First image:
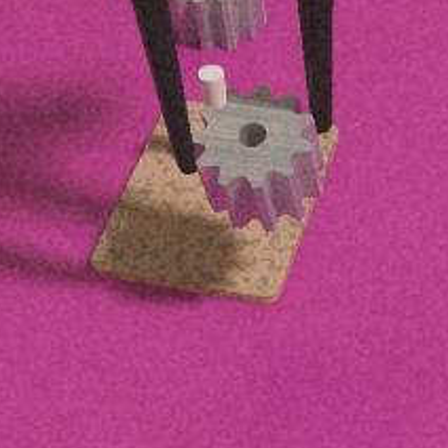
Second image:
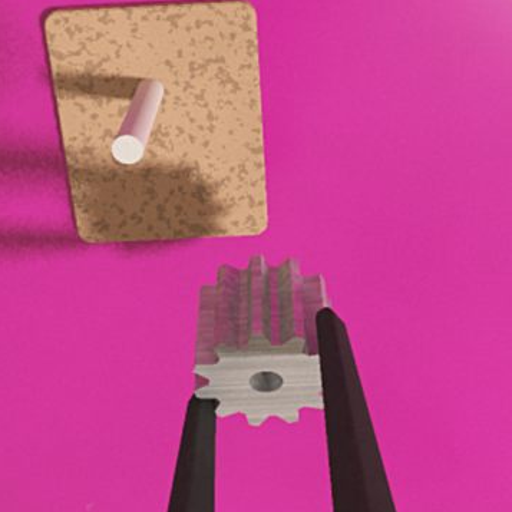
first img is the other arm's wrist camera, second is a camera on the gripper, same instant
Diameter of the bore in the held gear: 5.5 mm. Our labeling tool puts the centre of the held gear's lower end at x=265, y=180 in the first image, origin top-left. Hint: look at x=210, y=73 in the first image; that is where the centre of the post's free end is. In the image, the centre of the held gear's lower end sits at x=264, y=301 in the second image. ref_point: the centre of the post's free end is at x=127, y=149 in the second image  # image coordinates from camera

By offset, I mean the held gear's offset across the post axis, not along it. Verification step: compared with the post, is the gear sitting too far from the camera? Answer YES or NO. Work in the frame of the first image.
NO
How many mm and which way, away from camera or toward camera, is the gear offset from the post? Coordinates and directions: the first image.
36.4 mm toward the camera.
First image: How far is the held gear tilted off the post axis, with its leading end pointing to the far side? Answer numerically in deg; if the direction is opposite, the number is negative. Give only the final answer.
10
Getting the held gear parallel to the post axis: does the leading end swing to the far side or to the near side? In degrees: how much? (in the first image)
near side, 10°
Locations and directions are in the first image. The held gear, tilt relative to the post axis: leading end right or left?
right
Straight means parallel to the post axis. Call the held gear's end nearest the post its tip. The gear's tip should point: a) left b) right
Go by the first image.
a
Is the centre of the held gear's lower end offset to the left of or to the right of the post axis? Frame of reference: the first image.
right
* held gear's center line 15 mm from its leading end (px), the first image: x=252, y=137
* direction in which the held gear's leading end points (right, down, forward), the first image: [0.09, 0.46, 0.88]
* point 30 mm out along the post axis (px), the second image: x=85, y=258
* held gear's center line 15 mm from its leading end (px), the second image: x=266, y=377
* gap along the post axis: 2.4 mm
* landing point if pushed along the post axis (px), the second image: x=264, y=292
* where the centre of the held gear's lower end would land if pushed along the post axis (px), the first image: x=266, y=189
